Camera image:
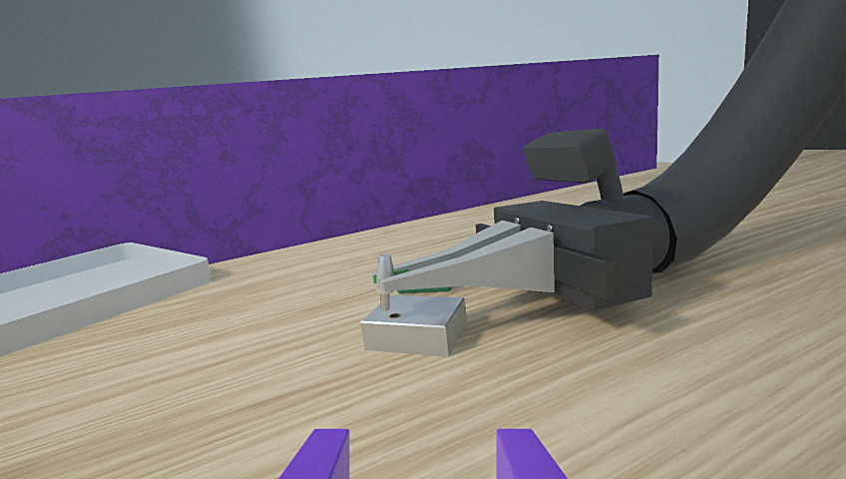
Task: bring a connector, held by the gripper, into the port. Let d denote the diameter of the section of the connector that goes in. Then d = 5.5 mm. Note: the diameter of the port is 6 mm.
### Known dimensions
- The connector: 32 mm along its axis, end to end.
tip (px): [385, 309]
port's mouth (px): [394, 315]
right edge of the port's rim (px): [399, 314]
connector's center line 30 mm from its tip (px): [385, 258]
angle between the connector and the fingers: 85.9°
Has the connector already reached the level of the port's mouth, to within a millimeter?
no
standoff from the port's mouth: 7.2 mm
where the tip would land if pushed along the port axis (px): [387, 321]
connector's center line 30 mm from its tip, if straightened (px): [377, 258]
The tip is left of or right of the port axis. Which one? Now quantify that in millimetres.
left, 4.8 mm
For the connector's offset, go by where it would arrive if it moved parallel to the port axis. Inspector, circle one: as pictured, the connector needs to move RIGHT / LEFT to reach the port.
Right
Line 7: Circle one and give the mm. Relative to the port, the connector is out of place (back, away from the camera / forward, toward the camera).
Forward, toward the camera, 5.7 mm
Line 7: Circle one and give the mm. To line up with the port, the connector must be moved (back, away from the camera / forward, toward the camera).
Back, away from the camera, 5.7 mm
